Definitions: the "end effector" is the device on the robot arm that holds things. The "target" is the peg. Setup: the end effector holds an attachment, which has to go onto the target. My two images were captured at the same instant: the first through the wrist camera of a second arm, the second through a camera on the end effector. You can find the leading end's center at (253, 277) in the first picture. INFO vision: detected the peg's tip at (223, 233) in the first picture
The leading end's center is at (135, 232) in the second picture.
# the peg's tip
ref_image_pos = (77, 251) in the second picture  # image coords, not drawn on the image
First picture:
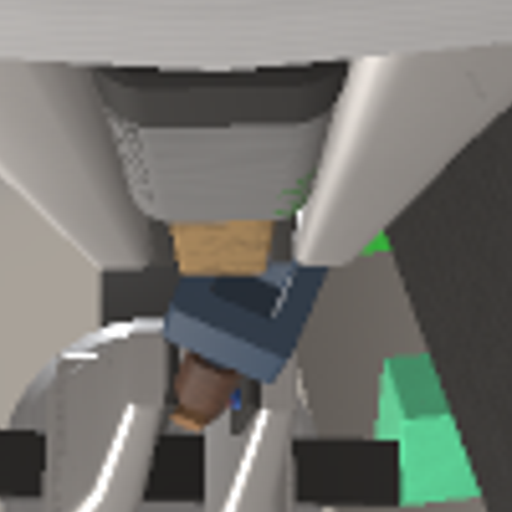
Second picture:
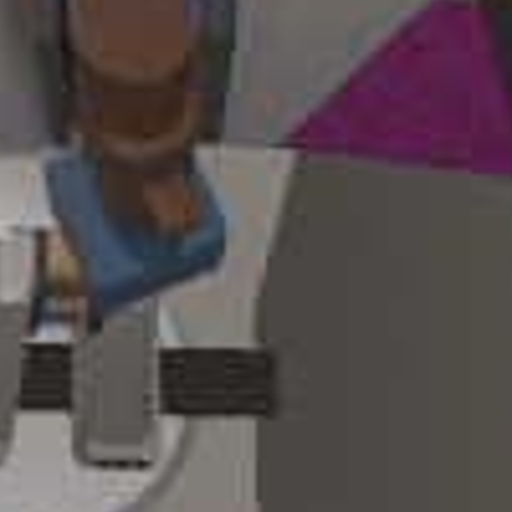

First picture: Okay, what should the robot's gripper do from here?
Swing the attachment's back end 8° to the right and 10° toward the top of the picture, pivoting on its leading end. Roll it 24° clockwise, as seen from its back end. Shift the attachment 4.3 mm to the left and 2.9 mm toward the bottom of the picture. Then slide it straight on.
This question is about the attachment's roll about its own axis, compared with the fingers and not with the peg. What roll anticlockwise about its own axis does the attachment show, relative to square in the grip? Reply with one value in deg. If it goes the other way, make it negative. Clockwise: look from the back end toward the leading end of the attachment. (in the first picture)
23
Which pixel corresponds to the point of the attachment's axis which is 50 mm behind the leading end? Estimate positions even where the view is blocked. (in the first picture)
(209, 372)
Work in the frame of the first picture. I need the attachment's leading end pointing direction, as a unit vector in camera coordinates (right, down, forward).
[0.13, -0.29, -0.95]
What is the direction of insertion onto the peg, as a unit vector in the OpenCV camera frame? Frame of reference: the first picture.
[-0.02, -0.12, -0.99]
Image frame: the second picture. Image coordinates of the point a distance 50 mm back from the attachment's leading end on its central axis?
(132, 77)
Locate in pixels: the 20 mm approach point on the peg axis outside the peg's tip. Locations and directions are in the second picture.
(89, 234)
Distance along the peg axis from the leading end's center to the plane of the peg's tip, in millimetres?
Can't tell exactly at this size: probably 31 to 46 mm. A closer look would settle it.
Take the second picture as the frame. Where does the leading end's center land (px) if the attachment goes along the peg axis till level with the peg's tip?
(102, 268)
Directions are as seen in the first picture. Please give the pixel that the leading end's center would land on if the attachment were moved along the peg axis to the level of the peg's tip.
(261, 207)
